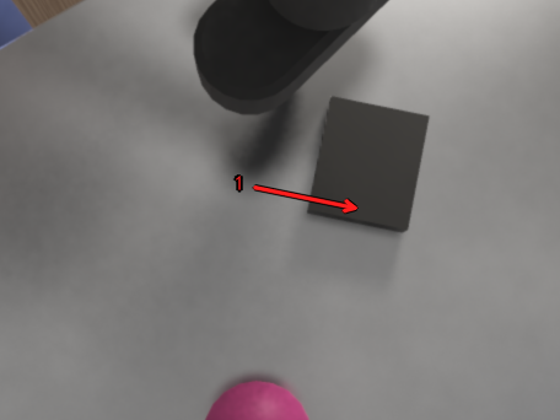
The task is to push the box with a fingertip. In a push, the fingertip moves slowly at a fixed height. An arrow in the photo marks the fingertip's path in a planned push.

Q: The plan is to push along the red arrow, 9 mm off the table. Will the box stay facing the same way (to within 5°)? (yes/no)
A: no
